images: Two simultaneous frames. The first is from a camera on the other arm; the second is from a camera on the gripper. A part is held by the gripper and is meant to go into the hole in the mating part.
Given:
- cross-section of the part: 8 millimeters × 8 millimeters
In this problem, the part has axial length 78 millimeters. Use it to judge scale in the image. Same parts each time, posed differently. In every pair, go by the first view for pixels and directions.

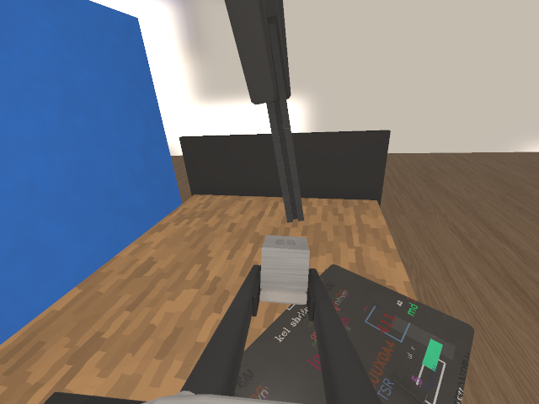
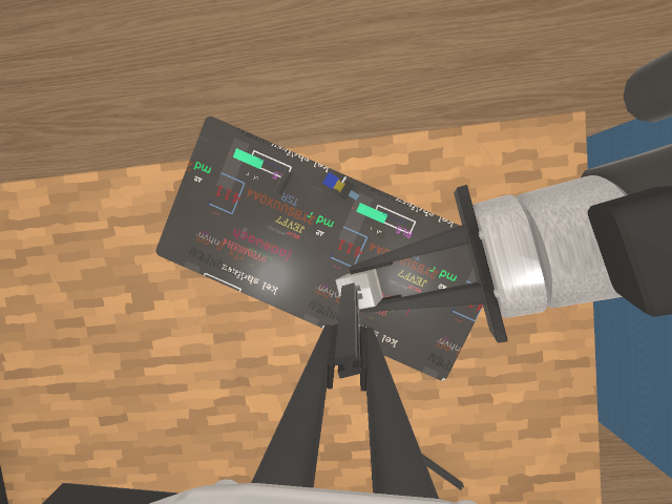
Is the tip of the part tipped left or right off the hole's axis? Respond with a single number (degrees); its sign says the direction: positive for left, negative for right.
-11
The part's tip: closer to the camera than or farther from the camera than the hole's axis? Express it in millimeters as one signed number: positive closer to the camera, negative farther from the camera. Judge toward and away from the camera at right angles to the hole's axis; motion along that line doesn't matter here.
2
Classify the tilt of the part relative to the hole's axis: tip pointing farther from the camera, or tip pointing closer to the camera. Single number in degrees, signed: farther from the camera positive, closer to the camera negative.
14
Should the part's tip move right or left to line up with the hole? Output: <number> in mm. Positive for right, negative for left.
-4
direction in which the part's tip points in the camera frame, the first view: [0.18, 0.92, 0.35]
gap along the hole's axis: 13 mm

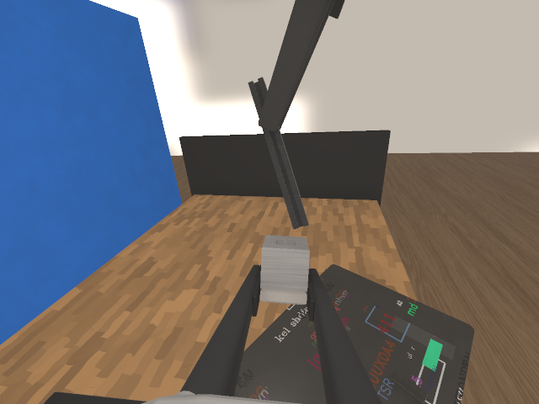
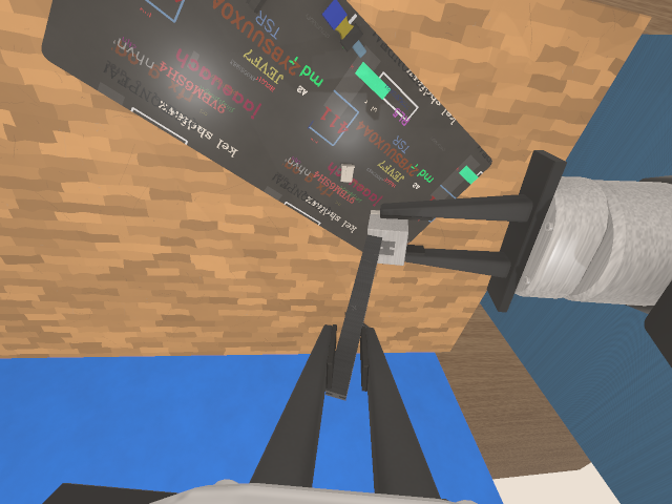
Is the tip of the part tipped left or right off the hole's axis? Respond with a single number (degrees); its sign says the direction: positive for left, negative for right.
-20
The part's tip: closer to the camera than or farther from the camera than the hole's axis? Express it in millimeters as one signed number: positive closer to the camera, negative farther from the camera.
-7
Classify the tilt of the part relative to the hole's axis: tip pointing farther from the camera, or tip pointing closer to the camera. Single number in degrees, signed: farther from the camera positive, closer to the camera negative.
-6
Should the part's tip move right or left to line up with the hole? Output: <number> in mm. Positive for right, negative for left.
-7
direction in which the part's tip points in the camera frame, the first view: [0.30, 0.95, 0.00]
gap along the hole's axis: 7 mm
